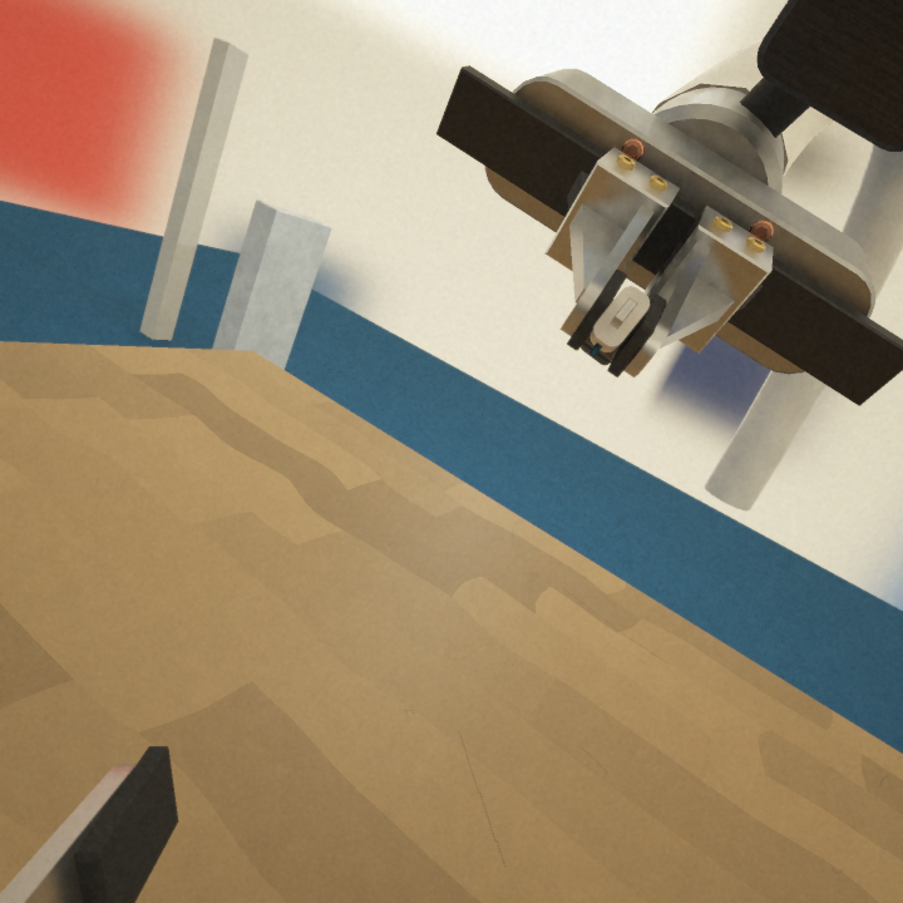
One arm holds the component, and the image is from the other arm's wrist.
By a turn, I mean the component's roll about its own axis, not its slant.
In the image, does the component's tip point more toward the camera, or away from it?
toward

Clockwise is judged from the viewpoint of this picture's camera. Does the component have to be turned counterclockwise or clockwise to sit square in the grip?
counterclockwise

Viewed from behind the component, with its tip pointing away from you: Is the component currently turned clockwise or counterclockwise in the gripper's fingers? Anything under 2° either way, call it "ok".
counterclockwise
